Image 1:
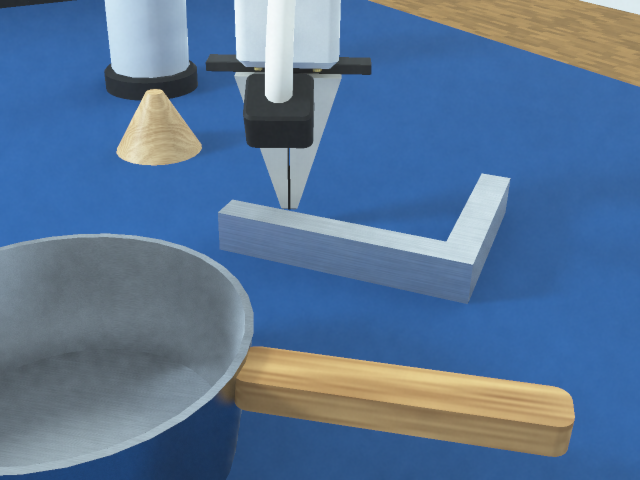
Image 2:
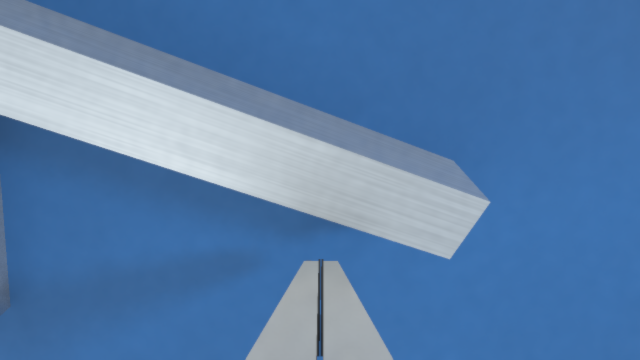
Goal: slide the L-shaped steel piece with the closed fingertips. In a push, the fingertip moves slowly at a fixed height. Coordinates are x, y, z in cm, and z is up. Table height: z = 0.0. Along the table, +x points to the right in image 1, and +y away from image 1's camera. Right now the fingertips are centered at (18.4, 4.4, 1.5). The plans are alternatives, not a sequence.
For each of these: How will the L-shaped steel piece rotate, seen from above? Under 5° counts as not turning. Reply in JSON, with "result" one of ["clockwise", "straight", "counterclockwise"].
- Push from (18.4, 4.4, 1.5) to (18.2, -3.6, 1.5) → {"result": "counterclockwise"}
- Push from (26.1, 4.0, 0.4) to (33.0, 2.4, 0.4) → {"result": "clockwise"}
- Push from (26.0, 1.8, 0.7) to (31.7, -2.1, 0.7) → {"result": "clockwise"}
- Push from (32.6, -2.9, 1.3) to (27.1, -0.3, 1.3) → {"result": "straight"}
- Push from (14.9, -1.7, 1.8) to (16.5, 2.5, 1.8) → {"result": "clockwise"}
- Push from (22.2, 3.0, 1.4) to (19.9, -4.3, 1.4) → {"result": "counterclockwise"}
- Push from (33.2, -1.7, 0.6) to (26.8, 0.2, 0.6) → {"result": "straight"}
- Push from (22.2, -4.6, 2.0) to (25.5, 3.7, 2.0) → {"result": "clockwise"}
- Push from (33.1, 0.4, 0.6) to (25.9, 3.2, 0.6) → {"result": "counterclockwise"}
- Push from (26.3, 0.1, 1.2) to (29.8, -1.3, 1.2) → {"result": "straight"}
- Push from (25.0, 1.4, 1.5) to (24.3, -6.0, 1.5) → {"result": "counterclockwise"}
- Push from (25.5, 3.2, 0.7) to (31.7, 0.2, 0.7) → {"result": "clockwise"}
